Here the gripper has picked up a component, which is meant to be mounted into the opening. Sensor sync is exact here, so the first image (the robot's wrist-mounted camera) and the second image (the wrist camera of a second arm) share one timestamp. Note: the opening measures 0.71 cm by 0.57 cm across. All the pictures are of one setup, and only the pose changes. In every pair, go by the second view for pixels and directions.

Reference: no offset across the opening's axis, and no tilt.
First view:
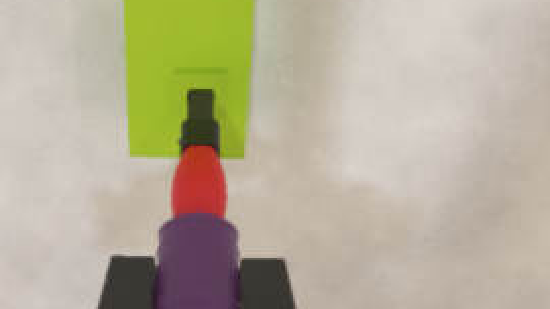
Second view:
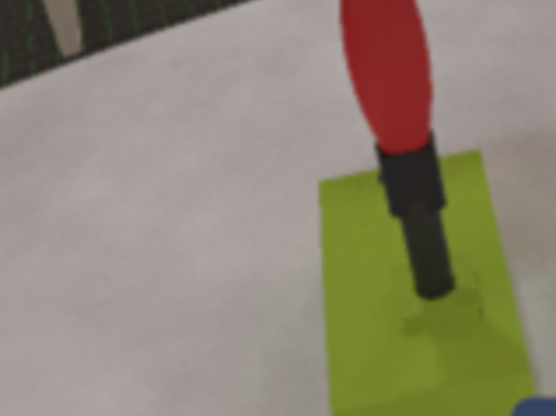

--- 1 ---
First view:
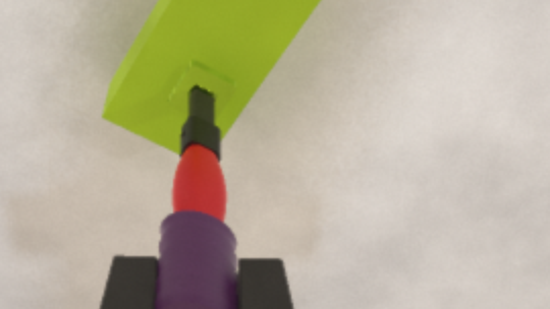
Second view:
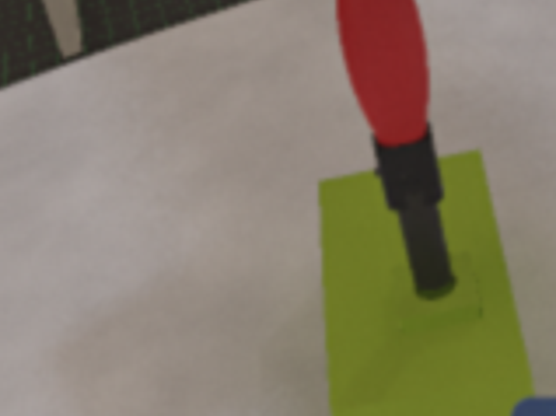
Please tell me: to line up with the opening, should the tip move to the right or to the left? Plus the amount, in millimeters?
0 mm
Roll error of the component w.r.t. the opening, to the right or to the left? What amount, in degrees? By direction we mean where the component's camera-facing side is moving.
0°
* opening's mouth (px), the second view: [434, 284]

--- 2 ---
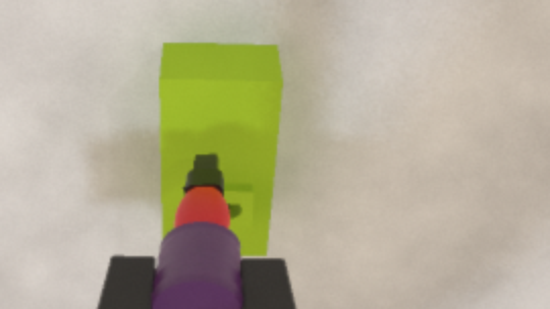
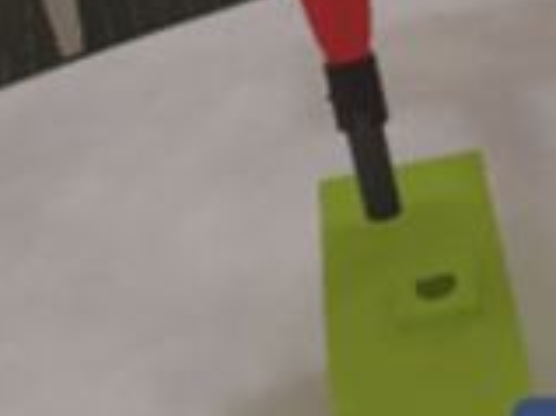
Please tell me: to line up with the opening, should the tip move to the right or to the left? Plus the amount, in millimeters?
right, 6 mm
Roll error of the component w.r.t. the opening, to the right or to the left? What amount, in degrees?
right, 4°
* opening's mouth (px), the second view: [434, 284]

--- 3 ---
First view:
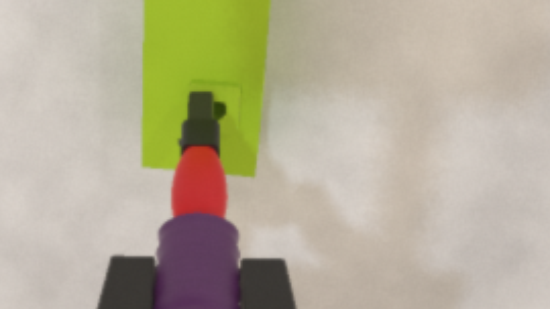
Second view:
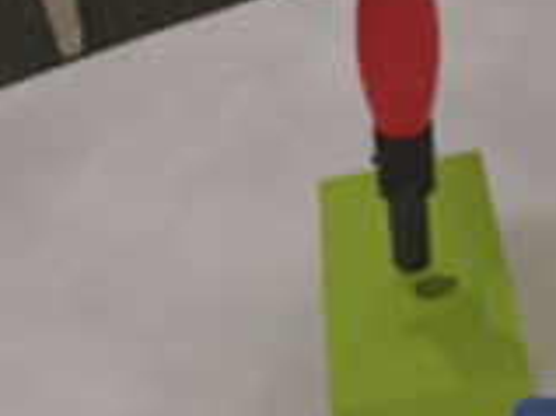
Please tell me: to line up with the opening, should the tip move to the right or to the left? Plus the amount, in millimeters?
right, 3 mm
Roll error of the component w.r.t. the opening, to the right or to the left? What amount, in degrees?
right, 1°
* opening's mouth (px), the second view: [434, 284]
